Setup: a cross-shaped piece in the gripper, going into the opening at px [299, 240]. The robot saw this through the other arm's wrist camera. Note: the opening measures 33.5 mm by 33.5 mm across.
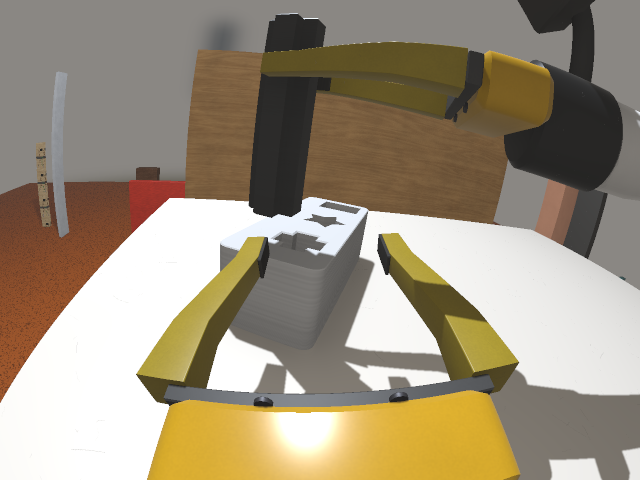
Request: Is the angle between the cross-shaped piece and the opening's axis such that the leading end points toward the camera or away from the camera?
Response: away
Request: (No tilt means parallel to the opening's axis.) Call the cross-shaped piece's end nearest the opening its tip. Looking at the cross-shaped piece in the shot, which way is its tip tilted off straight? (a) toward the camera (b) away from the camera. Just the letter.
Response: b
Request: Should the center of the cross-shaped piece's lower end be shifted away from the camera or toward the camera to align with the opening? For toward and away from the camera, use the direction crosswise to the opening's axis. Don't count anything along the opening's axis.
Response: away
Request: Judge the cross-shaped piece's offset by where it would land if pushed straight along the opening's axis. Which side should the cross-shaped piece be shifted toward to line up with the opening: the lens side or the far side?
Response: the far side
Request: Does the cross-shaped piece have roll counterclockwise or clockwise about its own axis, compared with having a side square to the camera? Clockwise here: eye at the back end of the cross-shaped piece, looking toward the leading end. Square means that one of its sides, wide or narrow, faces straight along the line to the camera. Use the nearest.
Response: clockwise
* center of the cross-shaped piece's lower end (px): (274, 210)
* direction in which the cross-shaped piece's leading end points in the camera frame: [-0.13, 0.91, 0.39]
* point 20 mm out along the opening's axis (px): (303, 212)
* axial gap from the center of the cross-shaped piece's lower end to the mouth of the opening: 22.5 mm
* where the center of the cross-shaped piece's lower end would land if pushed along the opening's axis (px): (271, 244)
